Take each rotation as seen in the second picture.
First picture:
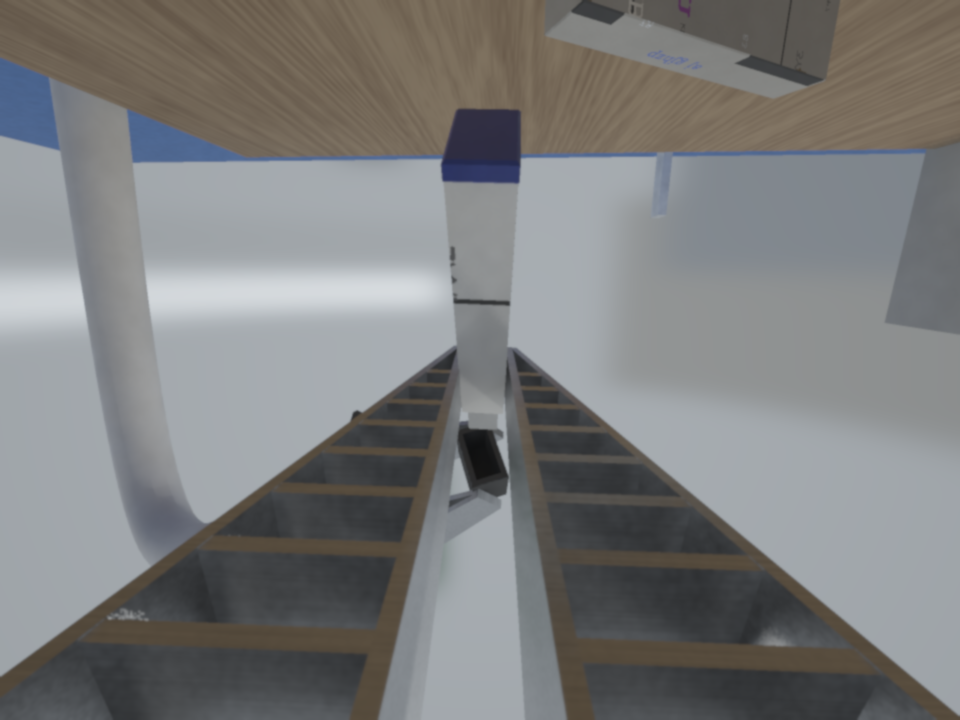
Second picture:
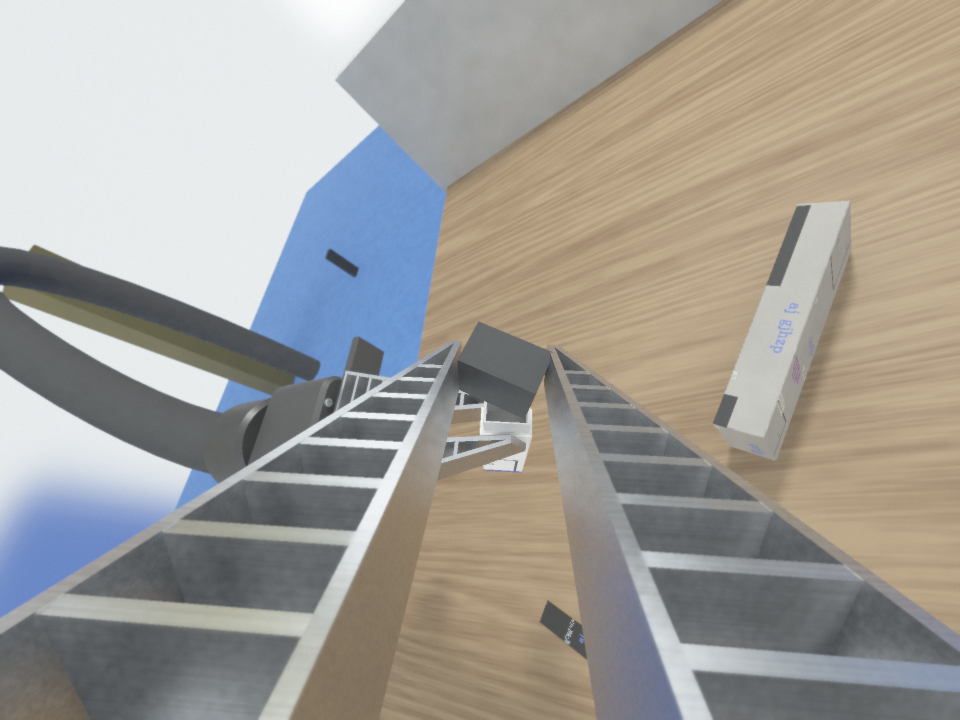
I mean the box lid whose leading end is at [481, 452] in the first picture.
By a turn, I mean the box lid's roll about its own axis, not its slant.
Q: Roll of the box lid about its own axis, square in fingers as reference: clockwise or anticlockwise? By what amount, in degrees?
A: 21 deg clockwise

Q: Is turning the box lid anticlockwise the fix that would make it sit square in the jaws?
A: yes

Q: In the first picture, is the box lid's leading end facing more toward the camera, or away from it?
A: toward
